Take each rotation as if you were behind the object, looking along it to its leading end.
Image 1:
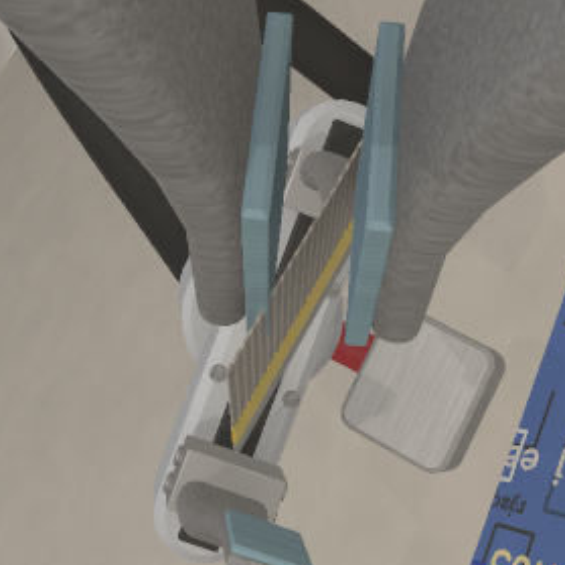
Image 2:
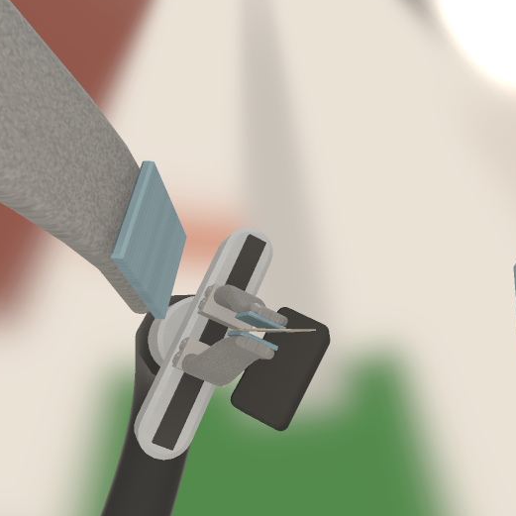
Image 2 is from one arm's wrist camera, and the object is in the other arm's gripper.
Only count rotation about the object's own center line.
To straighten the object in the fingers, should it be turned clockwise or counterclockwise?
Counterclockwise
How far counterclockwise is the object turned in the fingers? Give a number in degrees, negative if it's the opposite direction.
-23
